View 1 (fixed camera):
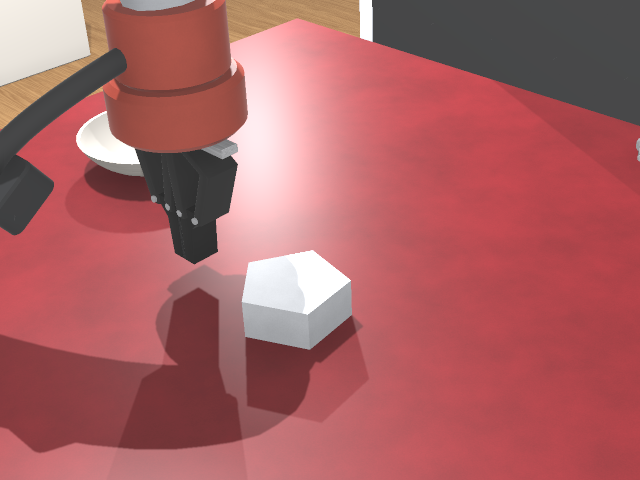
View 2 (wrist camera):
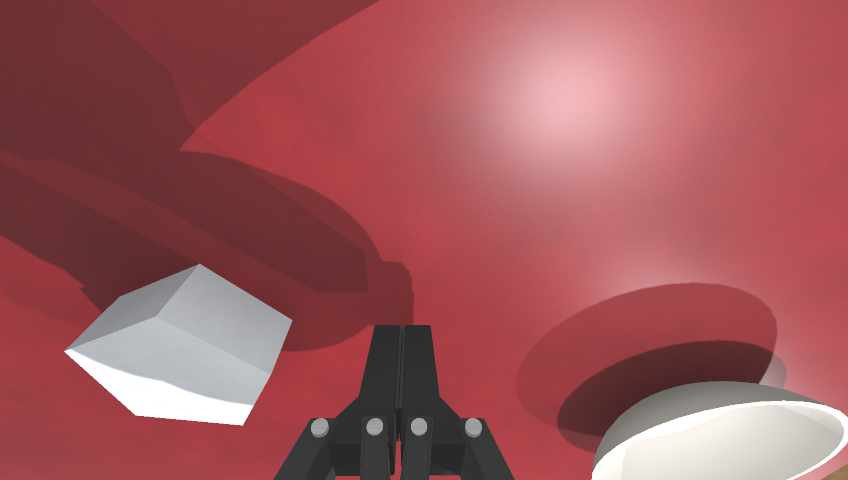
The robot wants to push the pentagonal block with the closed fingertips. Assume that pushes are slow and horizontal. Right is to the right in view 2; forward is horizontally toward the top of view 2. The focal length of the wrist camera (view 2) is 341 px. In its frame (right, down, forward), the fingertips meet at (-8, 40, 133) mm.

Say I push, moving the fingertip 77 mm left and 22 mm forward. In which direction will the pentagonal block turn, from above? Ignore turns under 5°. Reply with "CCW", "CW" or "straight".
CCW
